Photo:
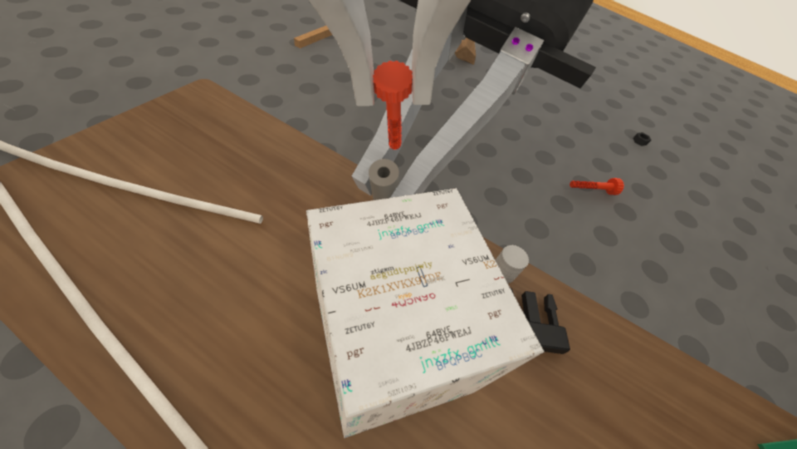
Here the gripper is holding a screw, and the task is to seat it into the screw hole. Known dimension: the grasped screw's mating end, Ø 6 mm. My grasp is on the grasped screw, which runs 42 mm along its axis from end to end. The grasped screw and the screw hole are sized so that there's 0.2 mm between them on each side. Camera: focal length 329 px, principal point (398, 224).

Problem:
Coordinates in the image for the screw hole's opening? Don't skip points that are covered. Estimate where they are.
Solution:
(383, 172)

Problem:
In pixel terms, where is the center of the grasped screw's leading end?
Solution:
(394, 144)

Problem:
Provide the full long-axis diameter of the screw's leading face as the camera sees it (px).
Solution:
12 px

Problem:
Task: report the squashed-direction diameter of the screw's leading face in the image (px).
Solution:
11 px

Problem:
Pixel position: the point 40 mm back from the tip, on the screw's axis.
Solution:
(393, 81)

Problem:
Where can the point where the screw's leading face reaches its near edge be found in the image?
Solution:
(395, 149)

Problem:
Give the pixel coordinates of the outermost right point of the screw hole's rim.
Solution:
(390, 171)

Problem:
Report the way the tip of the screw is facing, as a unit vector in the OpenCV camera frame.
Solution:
[0.01, 0.33, 0.94]

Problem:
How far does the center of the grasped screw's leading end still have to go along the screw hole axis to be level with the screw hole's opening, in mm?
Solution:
10.7 mm

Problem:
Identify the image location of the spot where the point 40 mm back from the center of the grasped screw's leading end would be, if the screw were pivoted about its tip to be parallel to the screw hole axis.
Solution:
(393, 82)

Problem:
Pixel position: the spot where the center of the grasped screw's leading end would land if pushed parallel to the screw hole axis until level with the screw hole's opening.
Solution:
(395, 156)

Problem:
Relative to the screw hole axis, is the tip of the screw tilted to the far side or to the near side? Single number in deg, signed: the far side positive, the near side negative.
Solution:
-0.5

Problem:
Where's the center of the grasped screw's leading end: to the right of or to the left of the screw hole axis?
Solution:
right

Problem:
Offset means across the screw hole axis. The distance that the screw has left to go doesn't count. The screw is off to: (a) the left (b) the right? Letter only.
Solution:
b

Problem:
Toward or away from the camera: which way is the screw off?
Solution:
Away from the camera

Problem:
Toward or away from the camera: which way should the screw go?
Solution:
Toward the camera
